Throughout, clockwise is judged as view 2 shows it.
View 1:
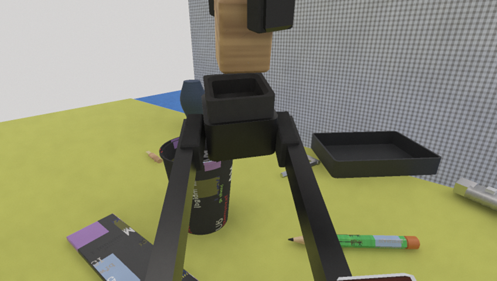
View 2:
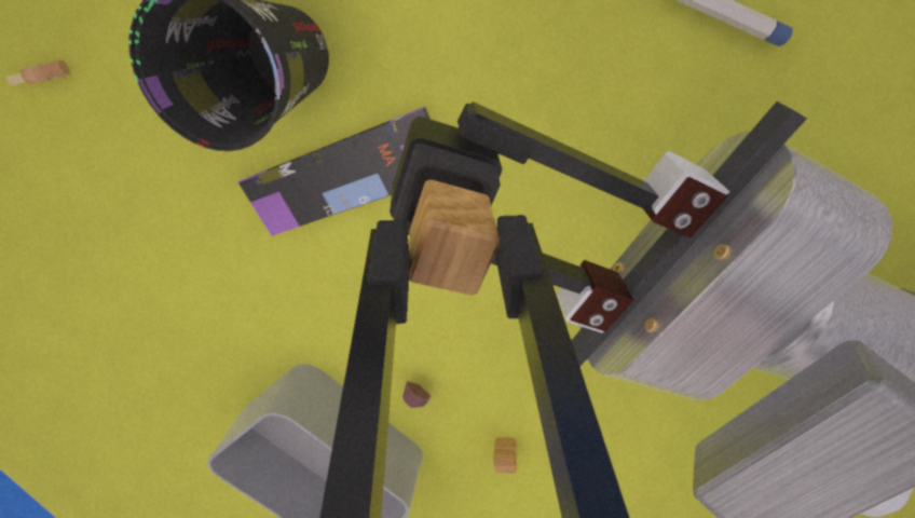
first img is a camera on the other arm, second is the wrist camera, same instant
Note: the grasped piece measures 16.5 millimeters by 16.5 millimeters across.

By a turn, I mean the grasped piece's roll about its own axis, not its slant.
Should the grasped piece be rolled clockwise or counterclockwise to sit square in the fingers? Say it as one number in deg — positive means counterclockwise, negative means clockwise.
19
